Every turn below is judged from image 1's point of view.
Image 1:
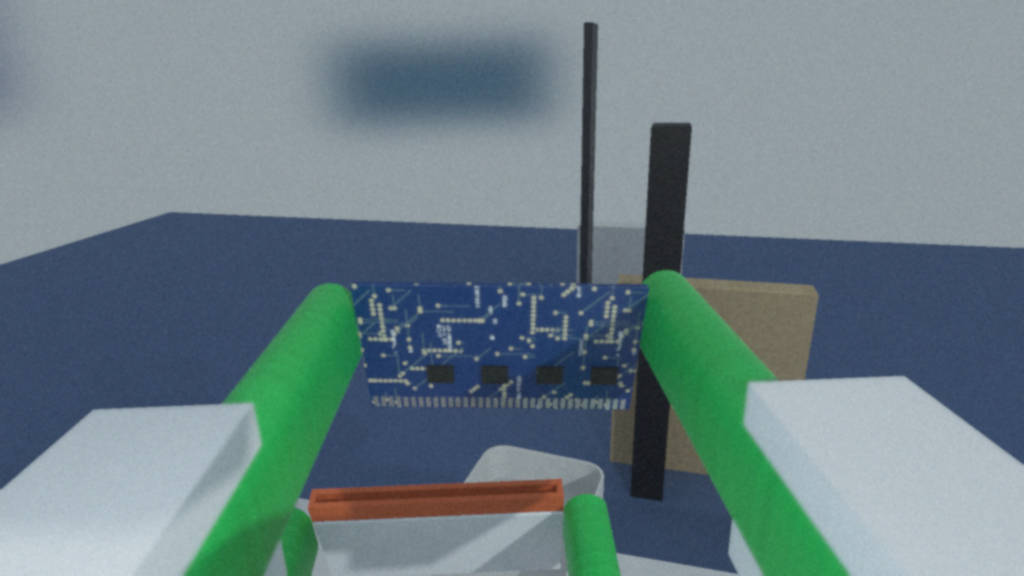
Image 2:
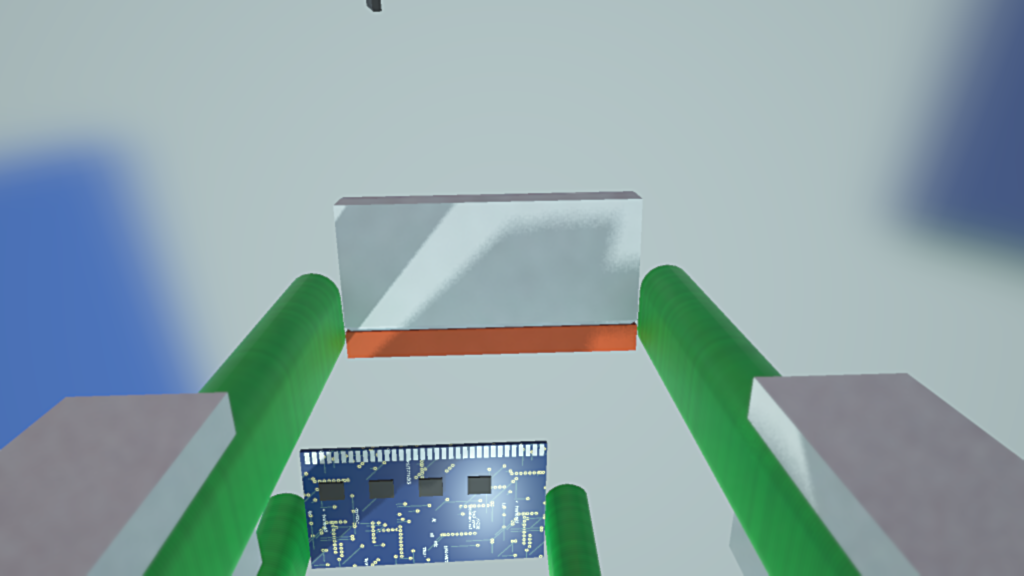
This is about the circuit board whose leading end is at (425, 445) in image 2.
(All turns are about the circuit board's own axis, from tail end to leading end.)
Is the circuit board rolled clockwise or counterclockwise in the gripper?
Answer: clockwise
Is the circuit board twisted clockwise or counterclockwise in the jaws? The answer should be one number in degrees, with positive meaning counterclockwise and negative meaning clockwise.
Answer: -3
